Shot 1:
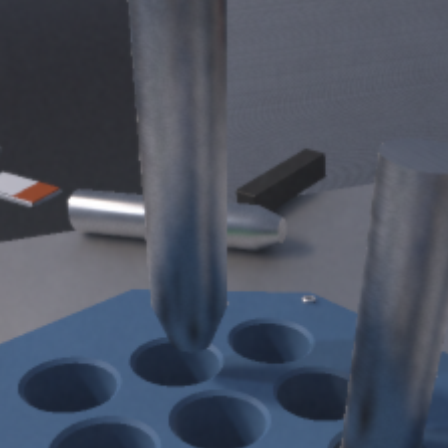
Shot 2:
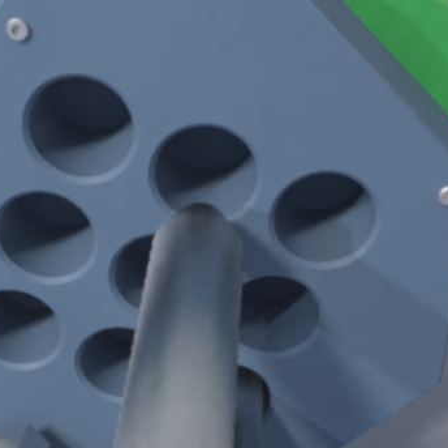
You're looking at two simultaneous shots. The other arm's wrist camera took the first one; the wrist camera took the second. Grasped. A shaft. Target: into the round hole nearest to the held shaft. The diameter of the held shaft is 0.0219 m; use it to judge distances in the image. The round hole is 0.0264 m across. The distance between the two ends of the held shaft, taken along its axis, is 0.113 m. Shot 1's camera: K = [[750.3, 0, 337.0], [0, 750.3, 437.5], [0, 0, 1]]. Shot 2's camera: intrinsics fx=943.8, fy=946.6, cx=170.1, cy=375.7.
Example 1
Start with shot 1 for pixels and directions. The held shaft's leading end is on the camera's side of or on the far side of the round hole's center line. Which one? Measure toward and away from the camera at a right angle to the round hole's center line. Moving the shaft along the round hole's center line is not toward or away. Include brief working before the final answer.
Shot 1: tip at (191, 340), round hole at (177, 360)
Shot 2: tip at (200, 224), round hole at (205, 177)
Let g be the gap along the axis, d the offset away from shot 1's camera, and s the offset to the right in shot 1
s ≈ 4.4 mm
In shot 1 it looks 5.7 mm out along the axis: 0.84 g + 0.54 d - 0.01 s = 5.7
In shot 2 it looks 11.4 mm out along the axis: 0.46 g - 0.7 d + 0.54 s = 11.4
Solving: g = 10.6 mm, d = -5.9 mm
=> Camera's side
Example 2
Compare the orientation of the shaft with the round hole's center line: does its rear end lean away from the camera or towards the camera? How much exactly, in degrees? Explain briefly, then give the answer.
If it were straight, the shaft would be seen about 59° from end-on
It's seen about 57° from end-on
Its rear end leans 59 - 57 = 2° towards the camera, so its tip points away from the camera
=> Towards, 2°
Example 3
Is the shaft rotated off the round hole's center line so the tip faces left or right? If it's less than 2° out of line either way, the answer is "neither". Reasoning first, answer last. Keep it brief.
Tip at (191, 340)
50 mm back along its center line: (184, 177)
If it were straight, that would be at (186, 176)
The difference has a component of 1.5 px left
At about 3.92 px/mm, that's 1.5 / 3.92 = 0.4 mm
Its rear end leans asin(0.4 / 50) = 0° that way
=> neither
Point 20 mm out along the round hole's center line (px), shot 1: (174, 303)
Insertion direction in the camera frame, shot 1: [-0.10, 0.78, 0.62]
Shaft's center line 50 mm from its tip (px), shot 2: (185, 347)
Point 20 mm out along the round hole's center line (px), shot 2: (201, 217)
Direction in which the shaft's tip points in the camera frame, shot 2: [0.09, -0.64, 0.77]
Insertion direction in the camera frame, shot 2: [0.07, -0.63, 0.77]
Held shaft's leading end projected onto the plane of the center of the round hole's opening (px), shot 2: (202, 203)
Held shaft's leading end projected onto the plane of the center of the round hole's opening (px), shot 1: (191, 370)
